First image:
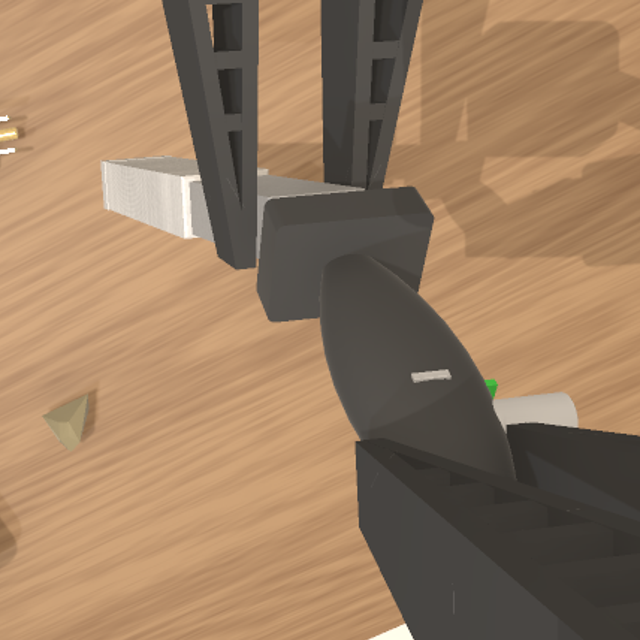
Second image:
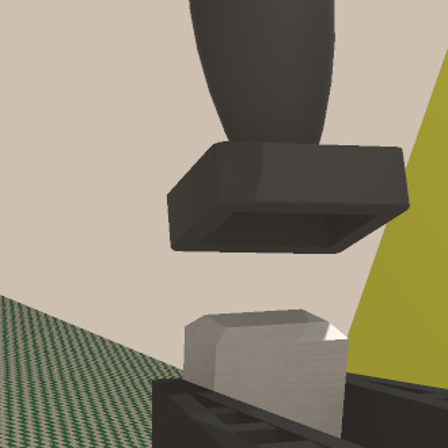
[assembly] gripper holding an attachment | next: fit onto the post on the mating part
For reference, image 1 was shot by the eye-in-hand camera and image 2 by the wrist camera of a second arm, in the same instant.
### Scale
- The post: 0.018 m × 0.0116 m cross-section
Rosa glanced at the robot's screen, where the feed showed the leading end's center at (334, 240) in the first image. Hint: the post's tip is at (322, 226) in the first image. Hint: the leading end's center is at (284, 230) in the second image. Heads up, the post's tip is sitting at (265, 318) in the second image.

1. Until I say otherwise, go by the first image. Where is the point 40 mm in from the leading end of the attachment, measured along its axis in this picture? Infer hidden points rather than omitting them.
(417, 402)
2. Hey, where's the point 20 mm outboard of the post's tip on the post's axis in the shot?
(369, 238)
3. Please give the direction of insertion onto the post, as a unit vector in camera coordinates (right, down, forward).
[-0.22, -0.24, 0.95]
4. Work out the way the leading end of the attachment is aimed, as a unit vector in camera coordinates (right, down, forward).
[-0.17, -0.67, 0.72]
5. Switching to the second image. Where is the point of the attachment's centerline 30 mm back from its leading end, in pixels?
(263, 26)
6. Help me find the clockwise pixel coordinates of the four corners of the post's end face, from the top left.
(204, 314), (301, 309), (328, 321), (225, 327)
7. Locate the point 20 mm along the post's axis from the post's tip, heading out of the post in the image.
(273, 168)
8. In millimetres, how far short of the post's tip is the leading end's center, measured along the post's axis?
11.6 mm
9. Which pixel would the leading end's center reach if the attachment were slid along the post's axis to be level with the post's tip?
(279, 315)
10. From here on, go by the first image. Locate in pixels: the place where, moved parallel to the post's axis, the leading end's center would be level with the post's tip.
(309, 233)
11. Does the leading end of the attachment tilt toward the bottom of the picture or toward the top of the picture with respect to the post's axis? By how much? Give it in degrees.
up, 27.8°
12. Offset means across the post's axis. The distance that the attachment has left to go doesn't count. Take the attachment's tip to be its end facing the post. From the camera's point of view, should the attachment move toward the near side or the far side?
Toward the far side.
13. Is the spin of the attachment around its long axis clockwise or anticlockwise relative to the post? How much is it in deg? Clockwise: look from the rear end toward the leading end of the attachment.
anticlockwise, 1.3°
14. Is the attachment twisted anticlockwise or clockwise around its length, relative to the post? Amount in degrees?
anticlockwise, 1.3°
